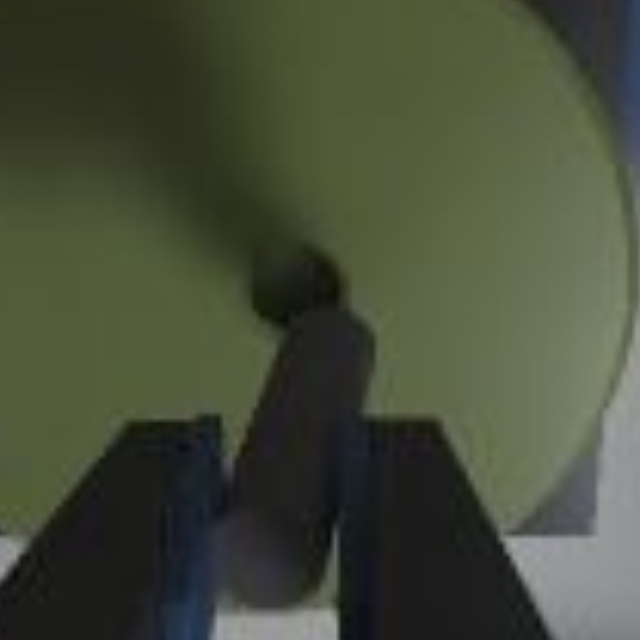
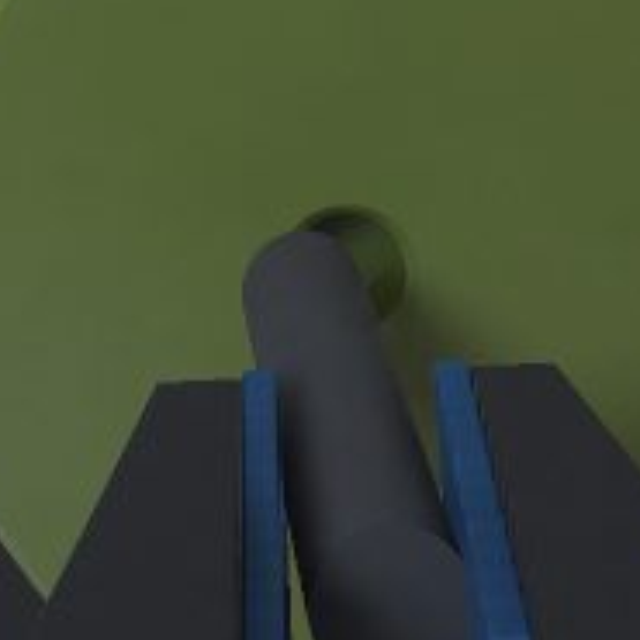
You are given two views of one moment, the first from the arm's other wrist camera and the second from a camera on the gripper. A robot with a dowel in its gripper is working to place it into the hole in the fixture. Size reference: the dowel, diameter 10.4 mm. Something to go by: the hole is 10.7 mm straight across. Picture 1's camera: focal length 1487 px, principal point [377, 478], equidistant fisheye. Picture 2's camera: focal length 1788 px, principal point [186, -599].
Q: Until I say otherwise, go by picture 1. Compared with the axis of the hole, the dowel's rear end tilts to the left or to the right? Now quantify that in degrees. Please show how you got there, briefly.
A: Leading end at [329, 349]
30 mm back along its center line: [286, 488]
If it were straight, that would be at [319, 489]
The difference has a component of 33.3 px to the left
At about 11.03 px/mm, that's 33.3 / 11.03 = 3.0 mm
Its rear end leans asin(3.0 / 30) = 6° that way, so its leading end points to the right
Final answer: 6 degrees left
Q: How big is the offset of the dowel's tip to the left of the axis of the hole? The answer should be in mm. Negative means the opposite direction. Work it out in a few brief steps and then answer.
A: Leading end at [329, 349], hole at [293, 293]
Gap along the axis ≈ 8.7 mm
Pushed straight in, it lands at [331, 317]
Its miss has a component of 39.7 px to the right
Scale that way ≈ 8.84 px/mm
Offset = 39.7 / 8.84 = 4.5 mm
Final answer: -4.5
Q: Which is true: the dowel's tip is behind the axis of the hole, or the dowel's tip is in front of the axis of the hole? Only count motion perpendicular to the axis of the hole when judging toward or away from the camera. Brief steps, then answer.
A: Picture 1: leading end at [329, 349], hole at [293, 293]
Picture 2: leading end at [302, 292], hole at [348, 278]
Let g be the gap along the axis, d the offset away from picture 1's camera, and s the offset to the right in picture 1
s ≈ 4.5 mm
In picture 1 it looks 5.6 mm out along the axis: 0.39 g + 0.92 d - 0.03 s = 5.6
In picture 2 it looks 0.7 mm out along the axis: 0.42 g - 0.89 d - 0.15 s = 0.7
Solving: g = 8.7 mm, d = 2.6 mm
Final answer: behind
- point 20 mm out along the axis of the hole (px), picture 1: [283, 370]
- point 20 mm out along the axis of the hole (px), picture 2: [362, 396]
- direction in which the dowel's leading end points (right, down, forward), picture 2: [-0.07, 0.03, 1.00]
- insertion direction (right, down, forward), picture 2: [0.03, 0.02, 1.00]
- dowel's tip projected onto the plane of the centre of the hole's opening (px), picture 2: [299, 246]
